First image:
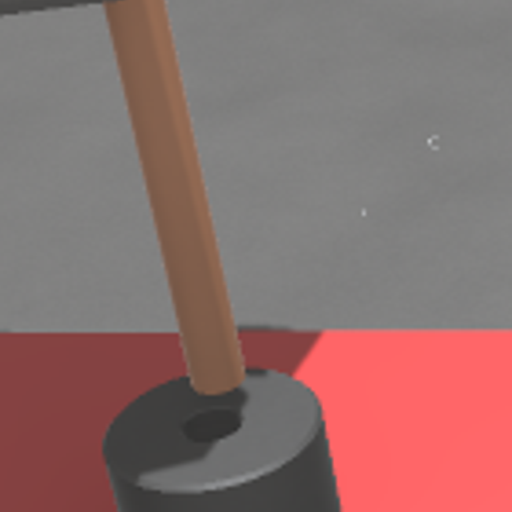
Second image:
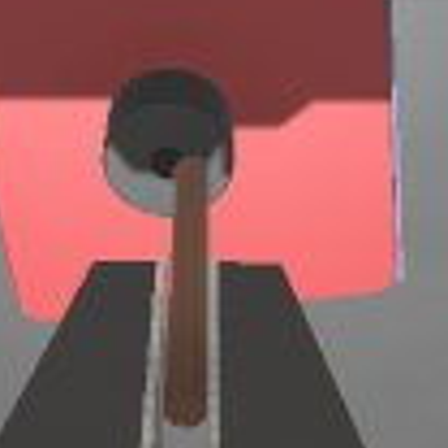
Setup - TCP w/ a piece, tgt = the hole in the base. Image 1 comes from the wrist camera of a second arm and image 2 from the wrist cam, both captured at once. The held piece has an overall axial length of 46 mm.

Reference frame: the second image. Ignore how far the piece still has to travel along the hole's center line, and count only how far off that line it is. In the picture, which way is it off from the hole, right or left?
right
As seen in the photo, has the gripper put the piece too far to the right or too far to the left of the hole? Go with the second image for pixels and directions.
It has put it too far to the right.
